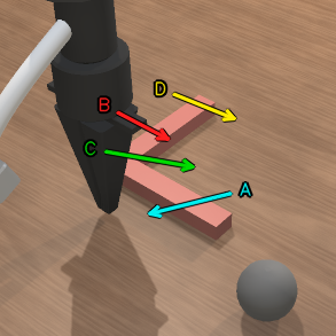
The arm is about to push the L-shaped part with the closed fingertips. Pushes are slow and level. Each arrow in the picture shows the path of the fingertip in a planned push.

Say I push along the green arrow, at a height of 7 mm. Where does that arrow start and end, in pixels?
From (106, 151) to (192, 166)

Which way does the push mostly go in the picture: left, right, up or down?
right

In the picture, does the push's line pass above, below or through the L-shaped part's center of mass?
Through it

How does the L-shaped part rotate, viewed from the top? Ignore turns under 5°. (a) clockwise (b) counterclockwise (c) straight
c
